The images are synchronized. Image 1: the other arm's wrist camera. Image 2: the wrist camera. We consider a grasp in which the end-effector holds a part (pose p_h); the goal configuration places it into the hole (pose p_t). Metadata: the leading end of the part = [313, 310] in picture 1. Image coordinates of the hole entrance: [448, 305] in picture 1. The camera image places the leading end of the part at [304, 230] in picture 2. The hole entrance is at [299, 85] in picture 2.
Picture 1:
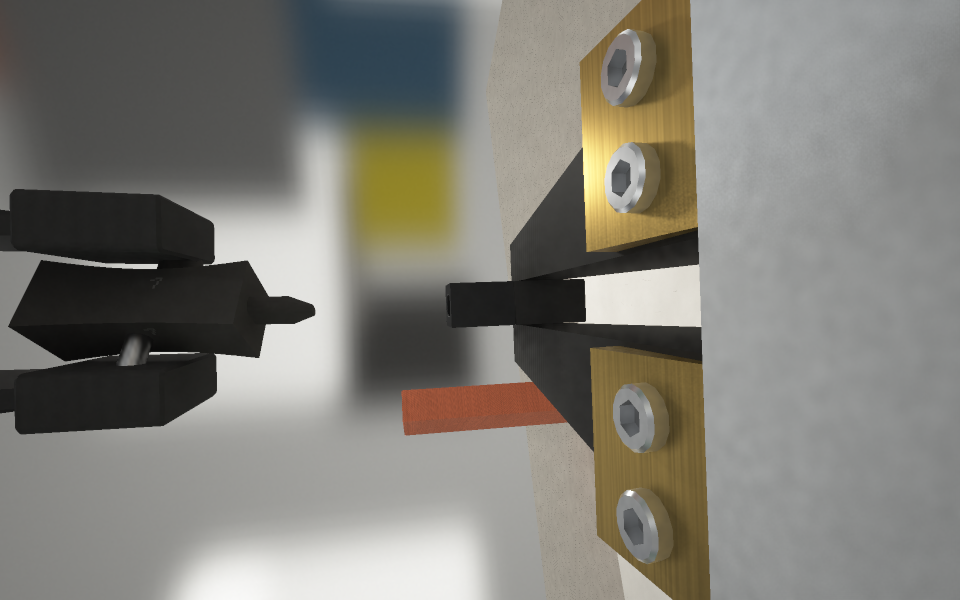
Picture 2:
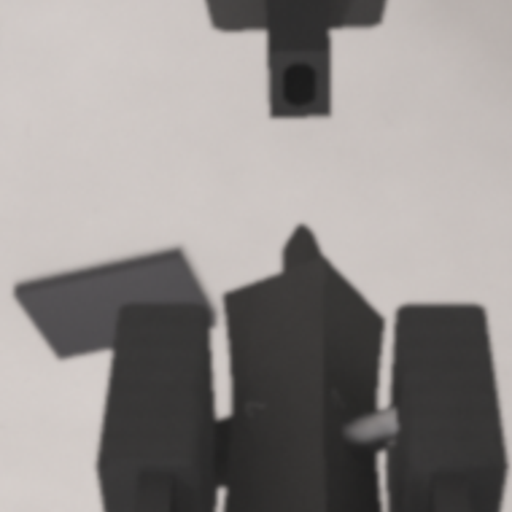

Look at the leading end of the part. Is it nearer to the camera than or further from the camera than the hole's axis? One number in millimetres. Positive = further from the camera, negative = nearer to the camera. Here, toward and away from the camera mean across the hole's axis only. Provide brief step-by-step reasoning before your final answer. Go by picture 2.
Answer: Picture 2: tip at [304, 230], hole at [299, 85]
Picture 1: tip at [313, 310], hole at [448, 305]
Let g be the gap along the axis, d the offset away from picture 2's camera, and s the offset to the right in picture 2
s ≈ -0.1 mm
In picture 2 it looks 15.6 mm out along the axis: 0.66 g + 0.75 d = 15.6
In picture 1 it looks 23.3 mm out along the axis: 1.0 g + 0.08 d = 23.3
Solving: g = 23.3 mm, d = 0.3 mm
So: 0.3

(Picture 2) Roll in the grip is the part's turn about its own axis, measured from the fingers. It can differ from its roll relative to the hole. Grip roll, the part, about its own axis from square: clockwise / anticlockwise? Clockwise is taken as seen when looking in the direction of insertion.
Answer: anticlockwise

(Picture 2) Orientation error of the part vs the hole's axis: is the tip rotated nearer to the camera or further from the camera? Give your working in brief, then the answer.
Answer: Tip at [304, 230]
30 mm back along its center line: [305, 482]
If it were straight, that would be at [315, 472]
The difference has a component of 10.7 px further from the camera
At about 5.87 px/mm, that's 10.7 / 5.87 = 1.8 mm
Its back end leans asin(1.8 / 30) = 3° that way, so its tip points nearer to the camera
So: nearer

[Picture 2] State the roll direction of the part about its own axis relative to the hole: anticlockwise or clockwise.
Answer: anticlockwise

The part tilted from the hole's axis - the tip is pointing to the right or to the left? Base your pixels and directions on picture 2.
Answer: right
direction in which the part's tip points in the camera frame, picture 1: [1.00, -0.01, 0.10]
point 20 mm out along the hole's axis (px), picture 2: [305, 206]
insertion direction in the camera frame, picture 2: [-0.03, -0.71, 0.70]
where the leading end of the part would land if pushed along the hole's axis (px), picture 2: [298, 87]
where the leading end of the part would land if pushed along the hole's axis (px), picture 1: [448, 304]

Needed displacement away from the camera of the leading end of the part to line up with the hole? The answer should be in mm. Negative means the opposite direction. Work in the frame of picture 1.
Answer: -0.3
